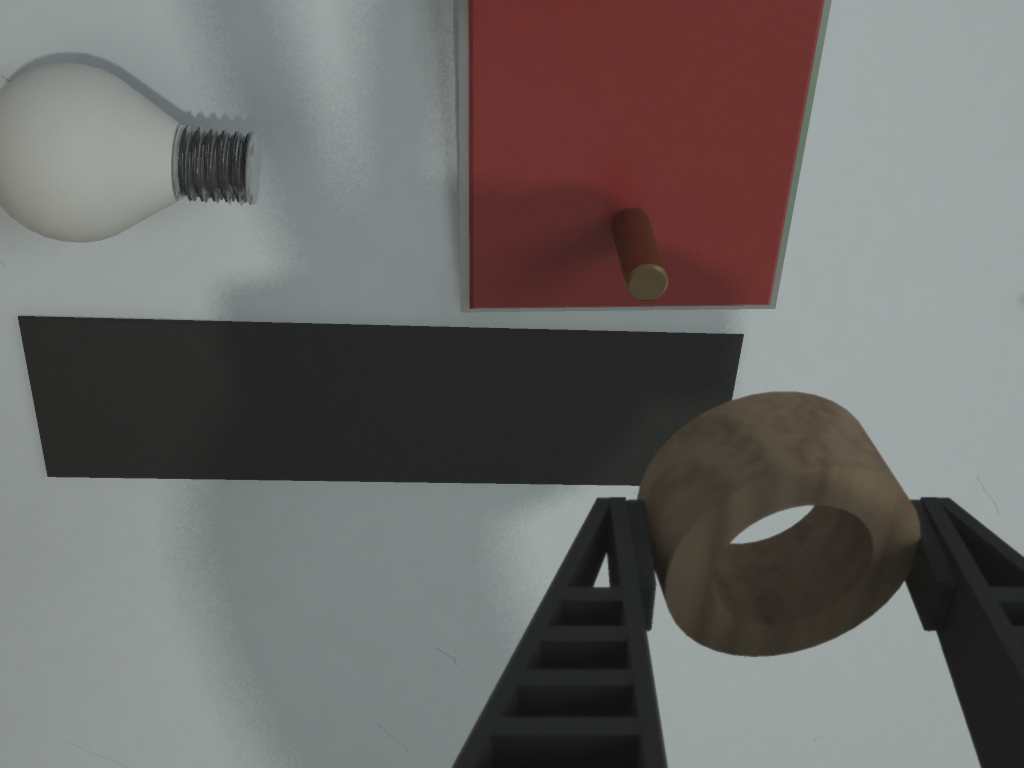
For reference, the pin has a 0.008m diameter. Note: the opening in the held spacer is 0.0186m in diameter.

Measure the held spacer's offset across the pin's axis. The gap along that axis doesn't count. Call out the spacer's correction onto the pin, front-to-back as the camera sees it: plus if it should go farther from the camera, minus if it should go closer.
+16.3 mm

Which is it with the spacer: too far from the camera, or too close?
Too close to the camera, 16.3 mm.

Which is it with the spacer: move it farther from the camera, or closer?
Move it farther from the camera, 16.3 mm.

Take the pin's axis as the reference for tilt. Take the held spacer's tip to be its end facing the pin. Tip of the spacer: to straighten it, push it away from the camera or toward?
Away

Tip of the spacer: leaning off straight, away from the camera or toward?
Toward

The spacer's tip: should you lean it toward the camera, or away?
away

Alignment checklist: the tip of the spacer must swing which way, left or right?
right

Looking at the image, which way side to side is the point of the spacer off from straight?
Left

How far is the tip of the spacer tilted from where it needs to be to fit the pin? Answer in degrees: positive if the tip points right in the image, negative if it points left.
-5°

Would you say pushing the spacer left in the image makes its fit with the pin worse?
No

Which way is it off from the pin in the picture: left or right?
Right

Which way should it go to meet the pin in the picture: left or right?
Left
